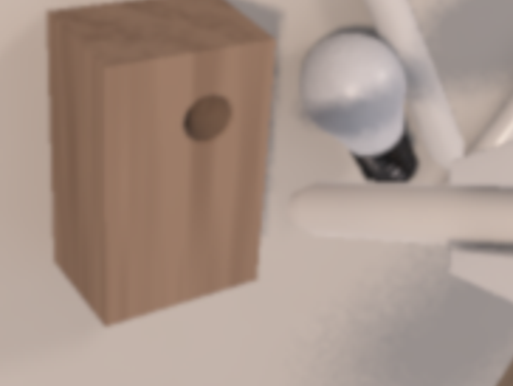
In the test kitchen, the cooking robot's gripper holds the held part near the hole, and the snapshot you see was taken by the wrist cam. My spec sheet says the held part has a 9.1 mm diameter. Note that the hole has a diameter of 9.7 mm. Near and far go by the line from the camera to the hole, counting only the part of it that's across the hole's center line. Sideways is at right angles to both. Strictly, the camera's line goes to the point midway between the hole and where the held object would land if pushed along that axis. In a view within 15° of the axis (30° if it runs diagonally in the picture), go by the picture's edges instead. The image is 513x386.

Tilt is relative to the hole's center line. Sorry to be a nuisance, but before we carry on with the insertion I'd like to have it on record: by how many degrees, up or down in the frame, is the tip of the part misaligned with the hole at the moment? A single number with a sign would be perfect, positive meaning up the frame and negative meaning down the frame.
-23°
